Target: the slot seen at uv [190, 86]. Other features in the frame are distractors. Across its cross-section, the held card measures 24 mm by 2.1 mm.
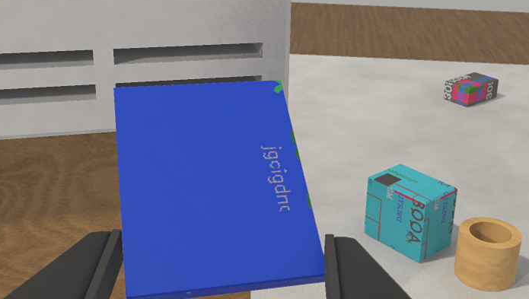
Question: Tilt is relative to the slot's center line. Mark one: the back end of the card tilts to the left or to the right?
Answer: left

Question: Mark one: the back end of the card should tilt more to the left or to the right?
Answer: right

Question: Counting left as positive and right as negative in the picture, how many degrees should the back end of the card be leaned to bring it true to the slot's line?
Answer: -10.7°

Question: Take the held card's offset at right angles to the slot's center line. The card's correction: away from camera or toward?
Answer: Away from the camera.

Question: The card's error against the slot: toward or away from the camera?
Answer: Toward

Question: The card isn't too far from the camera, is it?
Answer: No, it isn't.

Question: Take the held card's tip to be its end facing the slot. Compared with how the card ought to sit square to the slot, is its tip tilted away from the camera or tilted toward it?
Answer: Toward it
